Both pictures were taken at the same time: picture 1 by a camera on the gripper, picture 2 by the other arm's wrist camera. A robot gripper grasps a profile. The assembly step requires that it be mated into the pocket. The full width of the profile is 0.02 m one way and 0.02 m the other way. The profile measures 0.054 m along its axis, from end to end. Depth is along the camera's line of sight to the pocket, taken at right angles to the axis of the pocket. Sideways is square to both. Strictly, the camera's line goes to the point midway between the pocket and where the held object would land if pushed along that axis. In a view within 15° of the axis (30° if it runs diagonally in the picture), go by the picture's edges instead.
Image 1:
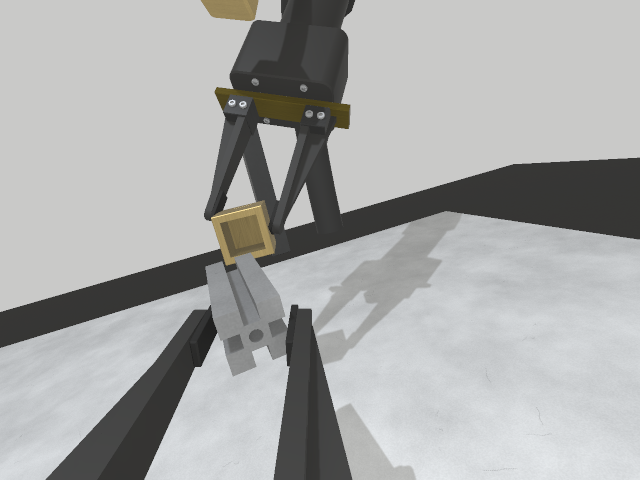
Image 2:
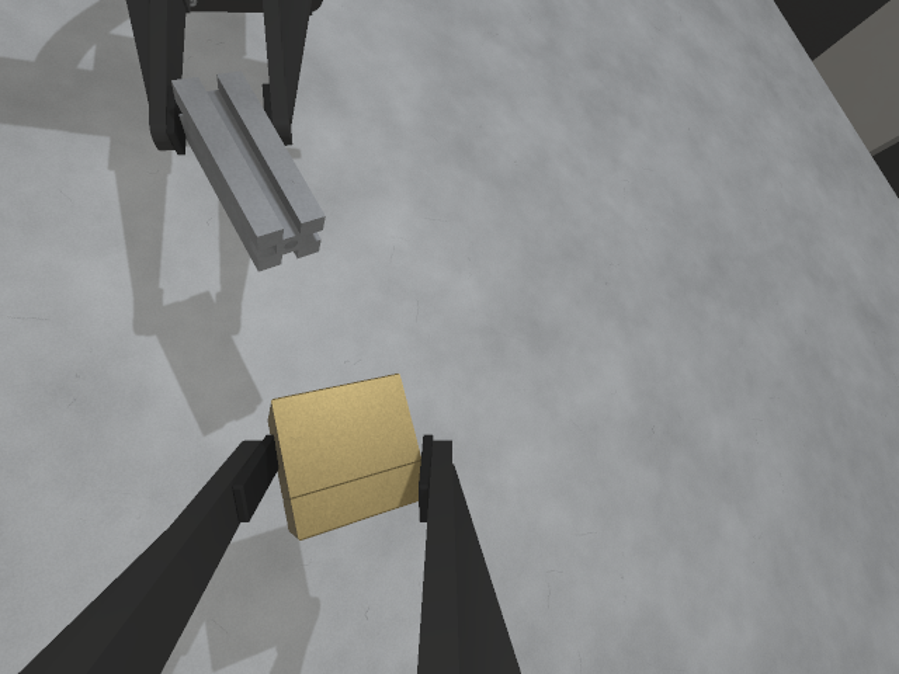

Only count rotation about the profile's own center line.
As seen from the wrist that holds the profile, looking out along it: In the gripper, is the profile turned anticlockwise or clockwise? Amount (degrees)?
anticlockwise, 12°
